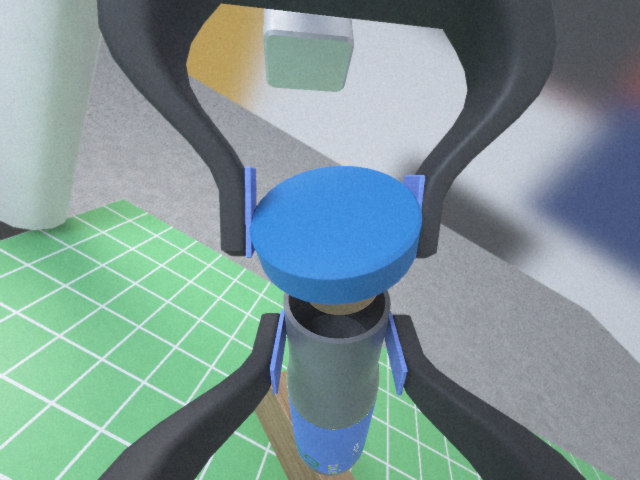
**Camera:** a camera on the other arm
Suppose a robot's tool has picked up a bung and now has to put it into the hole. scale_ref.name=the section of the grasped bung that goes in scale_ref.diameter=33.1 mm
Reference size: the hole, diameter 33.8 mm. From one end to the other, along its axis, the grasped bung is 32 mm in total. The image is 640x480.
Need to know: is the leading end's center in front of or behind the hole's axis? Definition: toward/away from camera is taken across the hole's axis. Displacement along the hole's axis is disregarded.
behind
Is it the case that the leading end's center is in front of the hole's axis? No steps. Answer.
no
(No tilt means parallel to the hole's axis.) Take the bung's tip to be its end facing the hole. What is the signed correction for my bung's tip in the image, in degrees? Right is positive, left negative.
-6°
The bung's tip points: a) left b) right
b
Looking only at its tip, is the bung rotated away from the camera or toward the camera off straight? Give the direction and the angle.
Away from the camera, 8°
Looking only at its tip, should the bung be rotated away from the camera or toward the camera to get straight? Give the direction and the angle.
Toward the camera, 8°
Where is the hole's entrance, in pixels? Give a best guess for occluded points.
(336, 296)
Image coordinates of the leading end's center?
(340, 280)
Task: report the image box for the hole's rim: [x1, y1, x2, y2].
[288, 264, 385, 338]
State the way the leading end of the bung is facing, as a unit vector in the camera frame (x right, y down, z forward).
[0.10, 0.71, 0.70]
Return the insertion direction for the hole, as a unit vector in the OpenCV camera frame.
[-0.01, 0.80, 0.60]
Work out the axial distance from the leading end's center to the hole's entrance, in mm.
4.9 mm
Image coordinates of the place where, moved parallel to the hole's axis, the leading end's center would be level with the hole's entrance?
(340, 290)
